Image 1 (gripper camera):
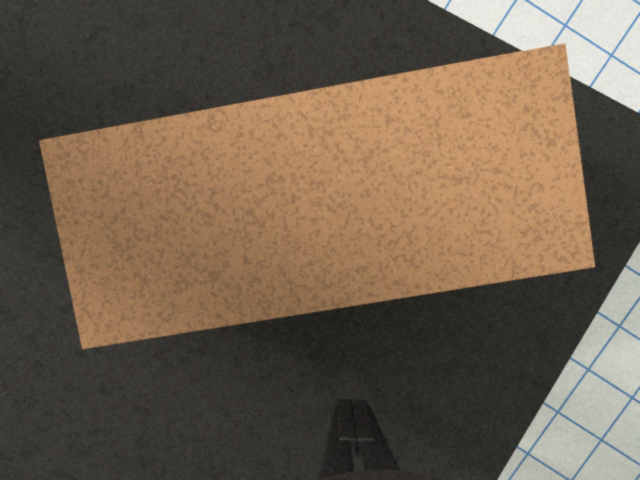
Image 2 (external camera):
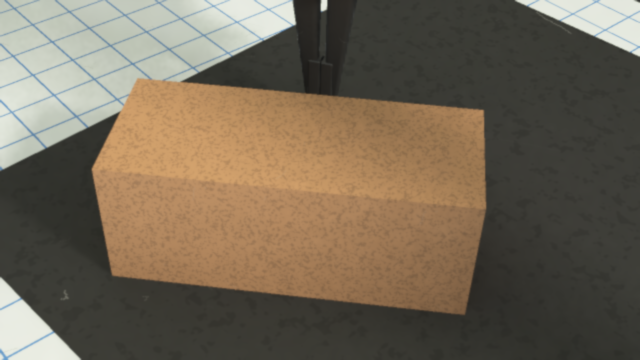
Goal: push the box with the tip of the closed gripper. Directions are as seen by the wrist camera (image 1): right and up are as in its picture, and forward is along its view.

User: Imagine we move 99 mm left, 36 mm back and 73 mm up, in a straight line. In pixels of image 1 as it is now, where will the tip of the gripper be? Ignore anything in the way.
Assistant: (42, 228)

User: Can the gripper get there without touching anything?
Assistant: No

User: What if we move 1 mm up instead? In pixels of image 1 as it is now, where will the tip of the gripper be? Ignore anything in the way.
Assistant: (351, 403)

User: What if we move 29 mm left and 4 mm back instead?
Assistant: (280, 412)

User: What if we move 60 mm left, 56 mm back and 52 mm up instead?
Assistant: (133, 311)
